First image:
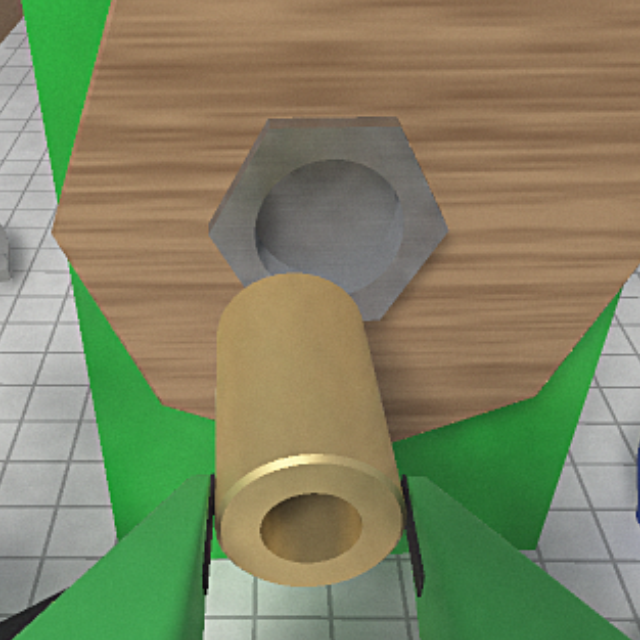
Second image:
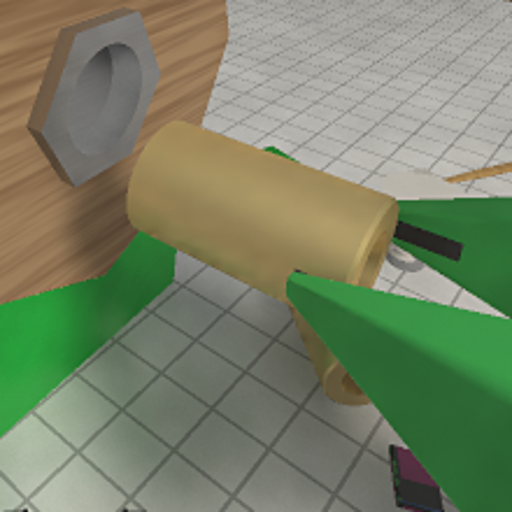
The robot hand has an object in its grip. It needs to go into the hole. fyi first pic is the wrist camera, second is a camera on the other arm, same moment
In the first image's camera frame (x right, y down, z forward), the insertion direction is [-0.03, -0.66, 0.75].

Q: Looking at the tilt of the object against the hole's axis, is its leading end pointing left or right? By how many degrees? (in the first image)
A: 0 deg
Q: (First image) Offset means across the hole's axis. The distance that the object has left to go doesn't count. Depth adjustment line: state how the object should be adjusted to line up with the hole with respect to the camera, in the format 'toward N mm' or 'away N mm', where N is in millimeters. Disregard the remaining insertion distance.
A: toward 8.4 mm
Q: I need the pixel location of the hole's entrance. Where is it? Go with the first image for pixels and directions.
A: (329, 232)
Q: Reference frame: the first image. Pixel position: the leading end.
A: (290, 338)
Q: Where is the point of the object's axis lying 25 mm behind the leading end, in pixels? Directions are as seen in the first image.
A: (298, 409)
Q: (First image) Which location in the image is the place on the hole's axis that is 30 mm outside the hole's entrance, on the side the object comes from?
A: (342, 298)
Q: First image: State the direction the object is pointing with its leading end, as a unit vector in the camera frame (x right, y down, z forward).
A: [-0.03, -0.66, 0.75]
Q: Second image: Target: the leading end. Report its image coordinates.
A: (162, 176)
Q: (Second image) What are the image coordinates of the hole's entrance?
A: (107, 100)
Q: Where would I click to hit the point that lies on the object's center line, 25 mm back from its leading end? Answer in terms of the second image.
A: (243, 210)
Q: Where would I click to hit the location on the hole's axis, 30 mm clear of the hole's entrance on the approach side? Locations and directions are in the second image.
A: (190, 130)
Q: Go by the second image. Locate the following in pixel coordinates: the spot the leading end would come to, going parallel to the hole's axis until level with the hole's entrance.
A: (83, 142)
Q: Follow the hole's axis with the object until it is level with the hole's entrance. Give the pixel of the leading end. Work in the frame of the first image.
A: (283, 272)
